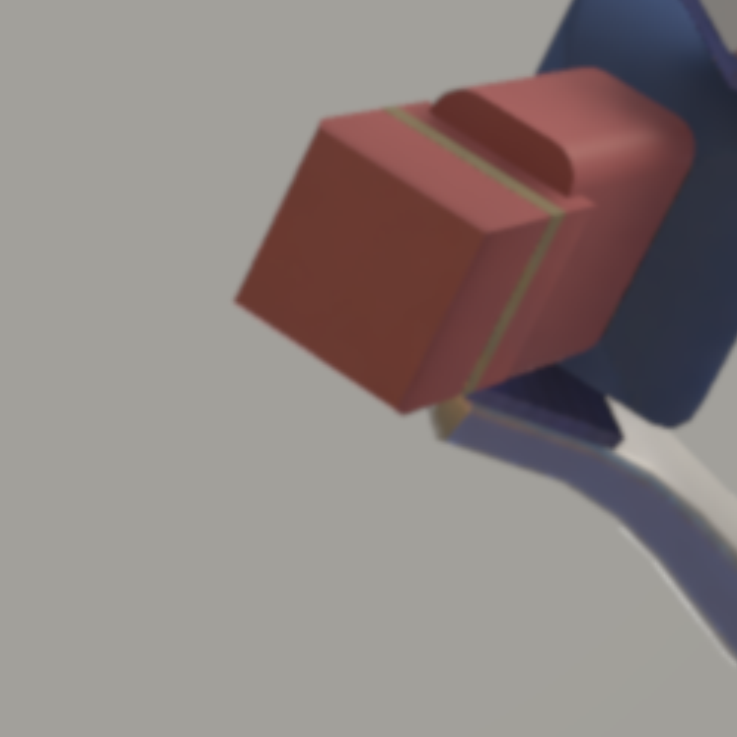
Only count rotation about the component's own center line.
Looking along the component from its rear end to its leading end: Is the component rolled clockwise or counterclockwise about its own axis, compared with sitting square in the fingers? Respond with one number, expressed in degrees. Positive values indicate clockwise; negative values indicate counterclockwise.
13
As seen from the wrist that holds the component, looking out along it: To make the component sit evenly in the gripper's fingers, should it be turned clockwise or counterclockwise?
Counterclockwise
